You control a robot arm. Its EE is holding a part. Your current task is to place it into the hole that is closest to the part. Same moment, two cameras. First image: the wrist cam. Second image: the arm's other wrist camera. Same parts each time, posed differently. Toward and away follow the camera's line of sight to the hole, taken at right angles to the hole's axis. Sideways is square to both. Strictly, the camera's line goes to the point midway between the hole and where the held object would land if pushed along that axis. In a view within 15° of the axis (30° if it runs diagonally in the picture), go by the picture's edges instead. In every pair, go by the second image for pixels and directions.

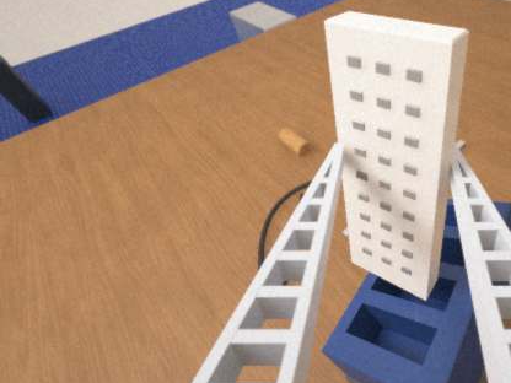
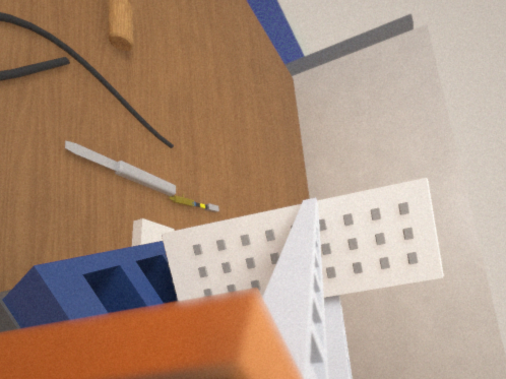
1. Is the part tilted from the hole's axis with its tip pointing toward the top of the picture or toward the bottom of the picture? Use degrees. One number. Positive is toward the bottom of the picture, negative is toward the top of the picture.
-25

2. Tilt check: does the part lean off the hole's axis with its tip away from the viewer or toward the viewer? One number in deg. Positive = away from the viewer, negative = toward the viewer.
-4

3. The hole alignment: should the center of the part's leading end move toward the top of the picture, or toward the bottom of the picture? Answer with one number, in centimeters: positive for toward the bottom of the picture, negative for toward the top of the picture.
0.6
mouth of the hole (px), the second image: [174, 294]
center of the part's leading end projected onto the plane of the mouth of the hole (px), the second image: [167, 284]
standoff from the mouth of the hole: 1.0 cm

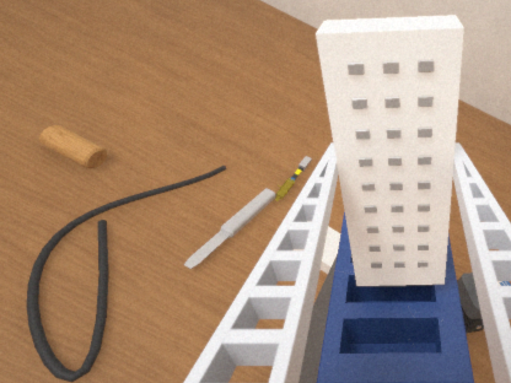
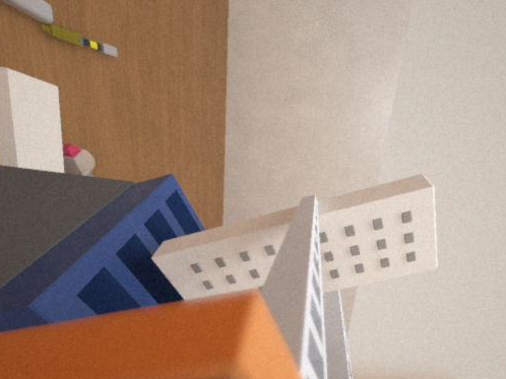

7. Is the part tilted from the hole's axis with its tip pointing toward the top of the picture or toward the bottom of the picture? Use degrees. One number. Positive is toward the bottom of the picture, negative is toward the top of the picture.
2

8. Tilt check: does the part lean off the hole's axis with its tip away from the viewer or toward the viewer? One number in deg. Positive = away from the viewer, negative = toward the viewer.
0

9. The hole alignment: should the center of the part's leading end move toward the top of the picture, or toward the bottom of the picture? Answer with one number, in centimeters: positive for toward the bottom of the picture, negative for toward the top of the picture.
-0.4
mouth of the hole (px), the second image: [155, 279]
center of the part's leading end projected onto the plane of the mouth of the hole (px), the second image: [160, 286]
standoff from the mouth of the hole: 1.2 cm

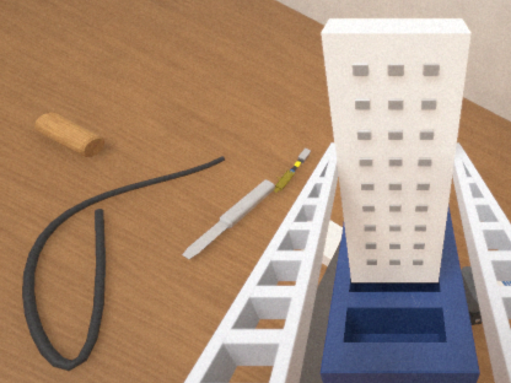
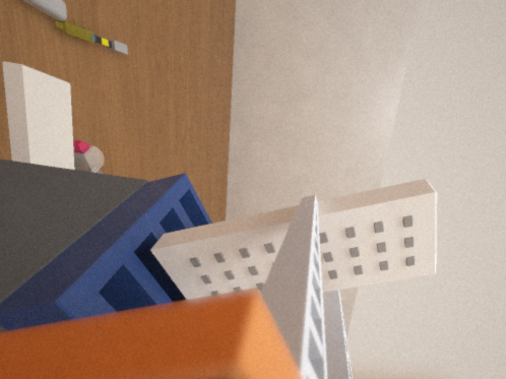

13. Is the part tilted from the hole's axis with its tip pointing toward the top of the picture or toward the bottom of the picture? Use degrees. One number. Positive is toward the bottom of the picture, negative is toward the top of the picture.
0

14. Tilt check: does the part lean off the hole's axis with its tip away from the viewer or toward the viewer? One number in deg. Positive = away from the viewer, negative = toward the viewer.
0

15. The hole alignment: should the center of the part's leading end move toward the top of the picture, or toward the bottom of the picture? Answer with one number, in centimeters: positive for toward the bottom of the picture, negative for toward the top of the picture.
0.0
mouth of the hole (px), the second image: [169, 277]
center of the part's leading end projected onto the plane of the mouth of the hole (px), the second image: [169, 277]
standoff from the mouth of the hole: 0.6 cm

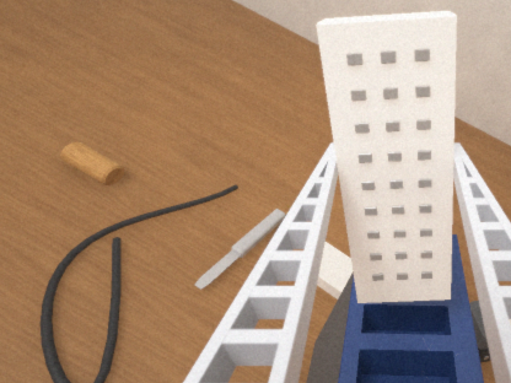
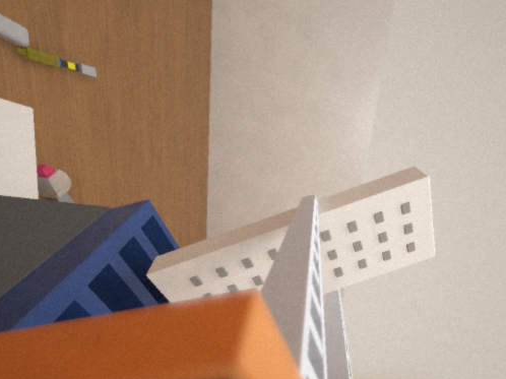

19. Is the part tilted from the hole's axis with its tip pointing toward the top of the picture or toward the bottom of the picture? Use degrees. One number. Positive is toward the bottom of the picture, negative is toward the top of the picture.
7

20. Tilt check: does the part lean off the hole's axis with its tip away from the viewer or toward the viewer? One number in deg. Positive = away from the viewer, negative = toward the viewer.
-2

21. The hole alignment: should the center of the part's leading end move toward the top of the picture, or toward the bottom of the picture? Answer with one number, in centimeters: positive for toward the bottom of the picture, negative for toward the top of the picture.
-0.1
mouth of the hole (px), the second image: [129, 308]
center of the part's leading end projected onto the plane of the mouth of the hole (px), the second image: [123, 311]
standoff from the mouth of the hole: 2.9 cm
